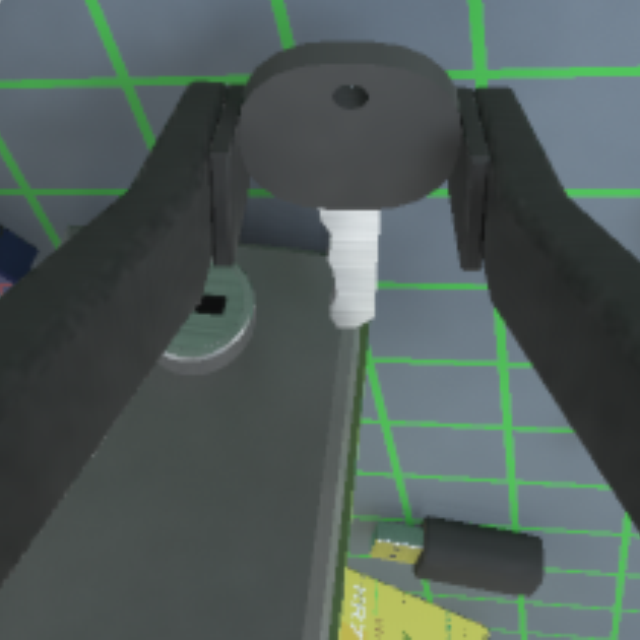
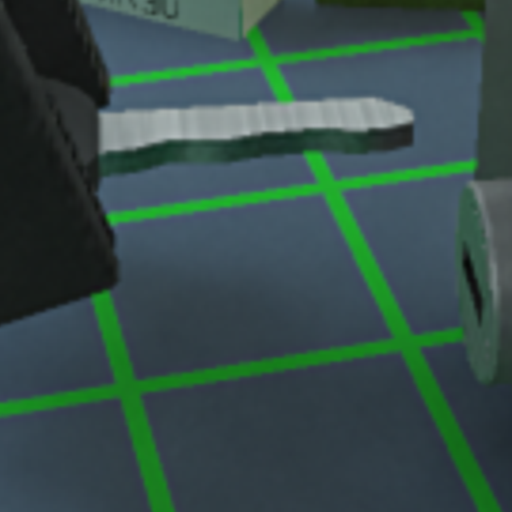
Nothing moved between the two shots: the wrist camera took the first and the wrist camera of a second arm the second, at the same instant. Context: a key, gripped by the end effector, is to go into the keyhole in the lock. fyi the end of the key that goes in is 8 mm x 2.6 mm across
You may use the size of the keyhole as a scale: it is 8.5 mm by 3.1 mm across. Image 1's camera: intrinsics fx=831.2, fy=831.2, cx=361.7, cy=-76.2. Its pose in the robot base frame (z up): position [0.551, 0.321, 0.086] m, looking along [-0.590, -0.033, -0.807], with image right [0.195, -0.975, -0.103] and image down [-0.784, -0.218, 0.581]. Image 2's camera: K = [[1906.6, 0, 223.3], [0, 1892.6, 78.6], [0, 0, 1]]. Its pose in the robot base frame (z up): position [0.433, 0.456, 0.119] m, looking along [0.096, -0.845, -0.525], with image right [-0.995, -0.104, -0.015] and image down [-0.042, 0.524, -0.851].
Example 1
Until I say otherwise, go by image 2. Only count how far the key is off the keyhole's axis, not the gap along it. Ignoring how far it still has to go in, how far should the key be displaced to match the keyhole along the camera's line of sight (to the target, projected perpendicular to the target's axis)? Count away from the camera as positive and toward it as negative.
-18.0 mm
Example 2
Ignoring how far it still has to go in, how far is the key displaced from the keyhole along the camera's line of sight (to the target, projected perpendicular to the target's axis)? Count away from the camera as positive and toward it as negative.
+18.0 mm
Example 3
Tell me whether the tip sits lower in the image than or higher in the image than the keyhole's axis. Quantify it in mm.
higher, 14.0 mm
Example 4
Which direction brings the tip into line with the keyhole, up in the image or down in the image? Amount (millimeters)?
down, 14.0 mm
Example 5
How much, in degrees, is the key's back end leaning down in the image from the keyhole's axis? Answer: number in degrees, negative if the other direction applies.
0
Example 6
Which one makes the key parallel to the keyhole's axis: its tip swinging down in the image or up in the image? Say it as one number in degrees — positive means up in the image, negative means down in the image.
0
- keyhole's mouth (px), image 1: [197, 303]
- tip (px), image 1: [346, 319]
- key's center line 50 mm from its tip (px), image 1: [350, 82]
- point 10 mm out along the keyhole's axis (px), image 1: [191, 265]
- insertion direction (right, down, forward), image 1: [-0.02, 0.81, 0.59]
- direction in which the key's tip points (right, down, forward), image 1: [-0.02, 0.81, 0.58]
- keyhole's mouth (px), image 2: [473, 282]
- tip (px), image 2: [411, 127]
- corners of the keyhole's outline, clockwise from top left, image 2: [465, 237], [484, 299], [481, 329], [463, 266]
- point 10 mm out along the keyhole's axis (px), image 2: [354, 289]
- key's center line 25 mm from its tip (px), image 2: [143, 142]
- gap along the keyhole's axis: 1.6 mm
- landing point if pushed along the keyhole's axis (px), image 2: [429, 126]
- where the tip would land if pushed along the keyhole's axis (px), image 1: [346, 325]
